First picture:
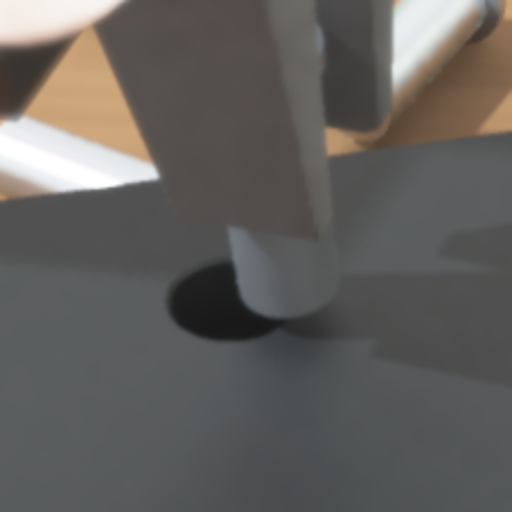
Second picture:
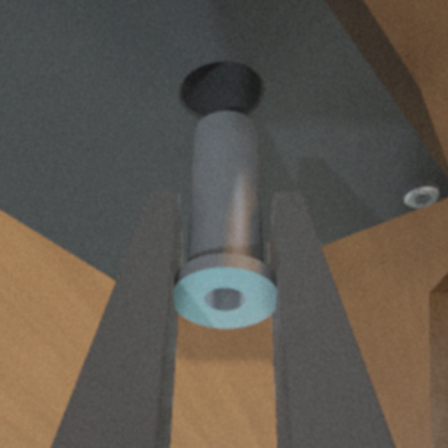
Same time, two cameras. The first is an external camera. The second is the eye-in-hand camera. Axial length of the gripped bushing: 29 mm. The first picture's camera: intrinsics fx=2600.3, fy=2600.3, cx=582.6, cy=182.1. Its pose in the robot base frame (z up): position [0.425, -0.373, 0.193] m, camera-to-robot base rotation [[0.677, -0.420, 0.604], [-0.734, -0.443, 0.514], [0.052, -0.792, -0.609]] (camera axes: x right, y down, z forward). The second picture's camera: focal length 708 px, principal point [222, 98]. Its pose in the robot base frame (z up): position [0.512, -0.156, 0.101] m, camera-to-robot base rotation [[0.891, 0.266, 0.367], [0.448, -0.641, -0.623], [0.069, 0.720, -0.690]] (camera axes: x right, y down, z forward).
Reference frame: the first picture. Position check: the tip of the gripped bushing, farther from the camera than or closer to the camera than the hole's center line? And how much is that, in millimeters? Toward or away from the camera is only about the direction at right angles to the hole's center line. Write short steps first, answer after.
The first picture: tip at [290, 283], hole at [232, 298]
The second picture: tip at [226, 134], hole at [221, 92]
Let g be the gap along the axis, d the offset away from the first picture's camera, and s the offset to the right in the first picture
s ≈ 5.6 mm
In the first picture it looks 1.2 mm out along the axis: 0.76 g + 0.64 d - 0.01 s = 1.2
In the second picture it looks 0.1 mm across the axis (right is positive): 0.95 d + 0.33 s = 0.1
Solving: g = 3.2 mm, d = -1.8 mm
Answer: closer, 1.8 mm

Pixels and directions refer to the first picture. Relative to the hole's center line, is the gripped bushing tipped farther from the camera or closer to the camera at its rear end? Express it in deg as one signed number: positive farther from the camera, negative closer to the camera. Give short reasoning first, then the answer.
Tip at [290, 283]
10 mm back along its center line: [277, 205]
If it were straight, that would be at [288, 201]
The difference has a component of 2.6 px closer to the camera
At about 6.53 px/mm, that's 2.6 / 6.53 = 0.4 mm
Its rear end leans asin(0.4 / 10) = 2° that way, so its tip points farther from the camera
Answer: -2

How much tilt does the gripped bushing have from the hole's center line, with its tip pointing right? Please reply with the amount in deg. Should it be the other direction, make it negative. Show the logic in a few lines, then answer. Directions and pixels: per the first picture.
Tip at [290, 283]
10 mm back along its center line: [277, 205]
If it were straight, that would be at [288, 201]
The difference has a component of 11.6 px left
At about 10.65 px/mm, that's 11.6 / 10.65 = 1.1 mm
Its rear end leans asin(1.1 / 10) = 6° that way, so its tip points right
Answer: +6
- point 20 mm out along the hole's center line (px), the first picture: [225, 134]
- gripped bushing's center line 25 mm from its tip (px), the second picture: [225, 272]
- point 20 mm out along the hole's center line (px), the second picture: [232, 202]
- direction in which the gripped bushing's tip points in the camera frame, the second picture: [0.01, -0.66, 0.75]
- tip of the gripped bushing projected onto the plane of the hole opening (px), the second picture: [225, 119]
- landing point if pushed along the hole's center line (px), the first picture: [290, 308]

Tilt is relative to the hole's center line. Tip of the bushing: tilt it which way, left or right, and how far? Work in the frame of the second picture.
4° to the left

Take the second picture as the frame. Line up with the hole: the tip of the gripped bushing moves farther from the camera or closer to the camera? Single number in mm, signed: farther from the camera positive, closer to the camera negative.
-5.9
